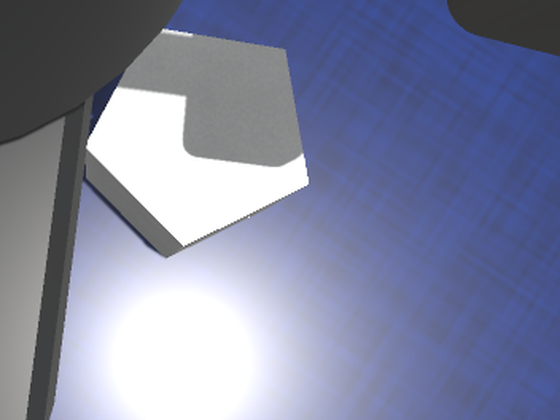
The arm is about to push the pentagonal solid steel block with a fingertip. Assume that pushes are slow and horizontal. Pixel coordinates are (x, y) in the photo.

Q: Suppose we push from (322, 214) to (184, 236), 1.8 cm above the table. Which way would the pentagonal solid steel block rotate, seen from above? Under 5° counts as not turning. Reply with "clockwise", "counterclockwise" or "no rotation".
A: clockwise
